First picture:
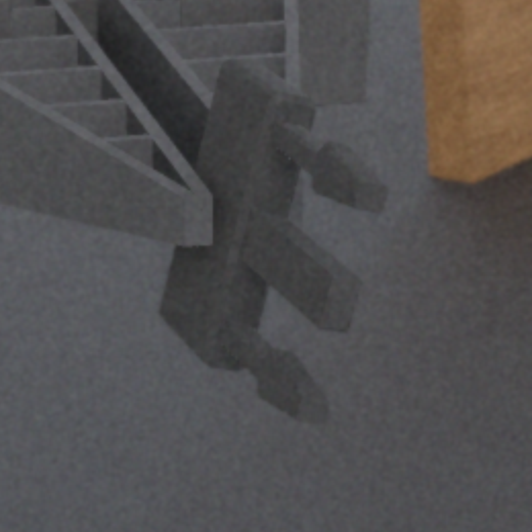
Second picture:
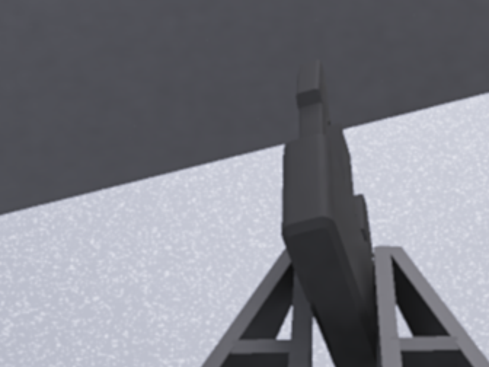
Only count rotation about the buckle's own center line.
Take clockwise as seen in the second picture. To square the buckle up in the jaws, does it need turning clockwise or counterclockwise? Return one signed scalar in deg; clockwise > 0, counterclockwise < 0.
14.9

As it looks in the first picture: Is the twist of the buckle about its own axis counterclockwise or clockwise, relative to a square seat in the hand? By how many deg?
14.9° clockwise

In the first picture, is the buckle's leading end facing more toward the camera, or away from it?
toward

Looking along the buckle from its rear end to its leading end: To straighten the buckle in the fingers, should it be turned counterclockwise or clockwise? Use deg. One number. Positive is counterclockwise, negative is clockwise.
-14.9

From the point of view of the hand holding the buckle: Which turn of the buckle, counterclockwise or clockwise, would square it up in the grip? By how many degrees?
14.9° clockwise
